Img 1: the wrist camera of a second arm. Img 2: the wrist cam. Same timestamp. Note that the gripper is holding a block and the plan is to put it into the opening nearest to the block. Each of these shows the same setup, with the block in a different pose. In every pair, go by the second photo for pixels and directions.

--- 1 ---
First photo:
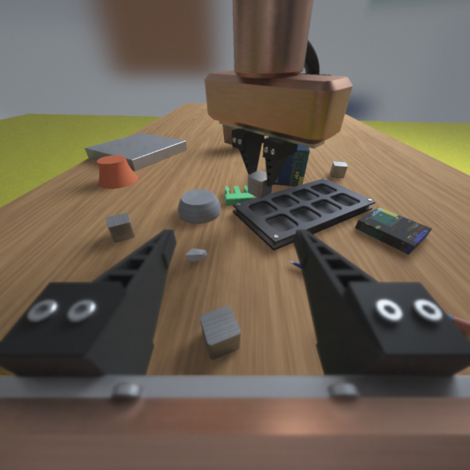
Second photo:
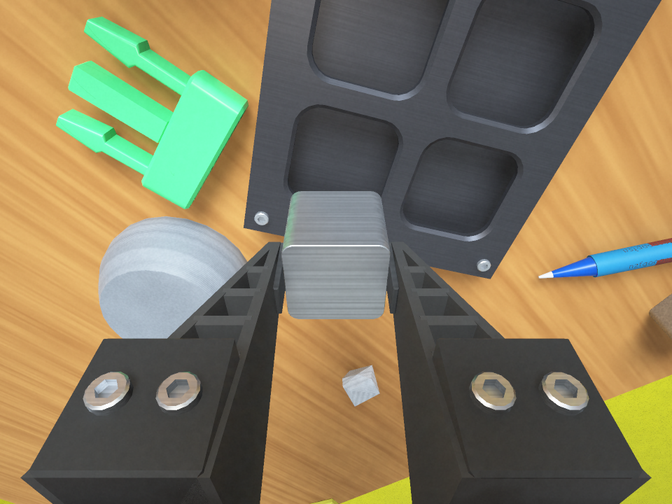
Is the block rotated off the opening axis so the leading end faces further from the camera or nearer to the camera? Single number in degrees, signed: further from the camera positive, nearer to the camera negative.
-4

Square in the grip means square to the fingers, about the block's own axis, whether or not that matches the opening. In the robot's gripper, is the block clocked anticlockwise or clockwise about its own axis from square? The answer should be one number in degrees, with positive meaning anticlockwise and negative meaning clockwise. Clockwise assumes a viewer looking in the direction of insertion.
0

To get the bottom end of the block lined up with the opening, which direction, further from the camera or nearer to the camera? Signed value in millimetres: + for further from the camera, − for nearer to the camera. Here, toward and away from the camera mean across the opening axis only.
-6.9
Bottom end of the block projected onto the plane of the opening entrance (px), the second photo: (337, 187)
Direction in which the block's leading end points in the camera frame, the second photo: [0.00, -0.63, 0.77]

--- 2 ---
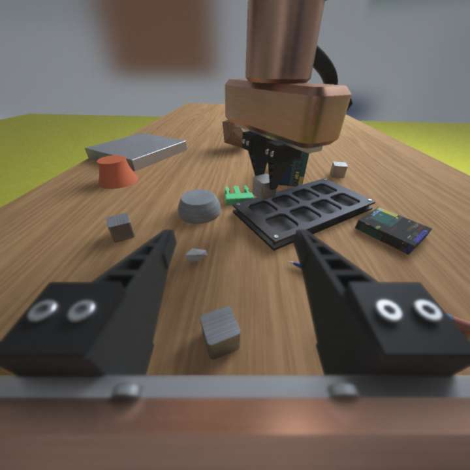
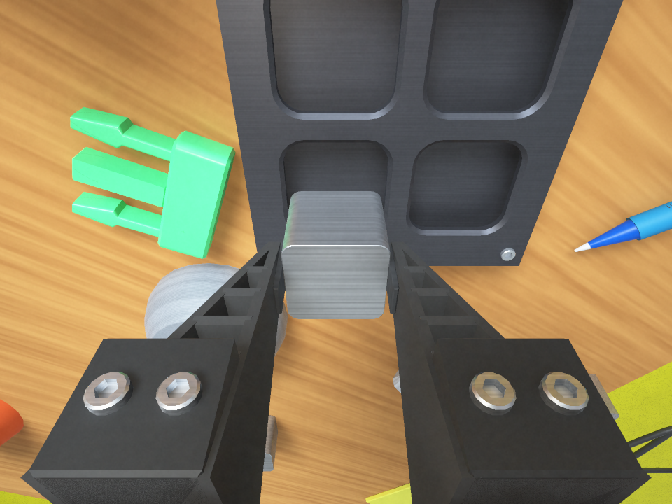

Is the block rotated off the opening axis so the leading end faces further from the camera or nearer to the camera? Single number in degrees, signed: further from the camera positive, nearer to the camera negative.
0

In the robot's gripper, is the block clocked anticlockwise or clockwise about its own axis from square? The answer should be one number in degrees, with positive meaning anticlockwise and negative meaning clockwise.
0

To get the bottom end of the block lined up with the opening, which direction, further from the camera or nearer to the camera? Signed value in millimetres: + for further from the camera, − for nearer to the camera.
0.0
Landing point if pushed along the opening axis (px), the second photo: (335, 191)
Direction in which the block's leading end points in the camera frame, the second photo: [0.00, -0.63, 0.77]
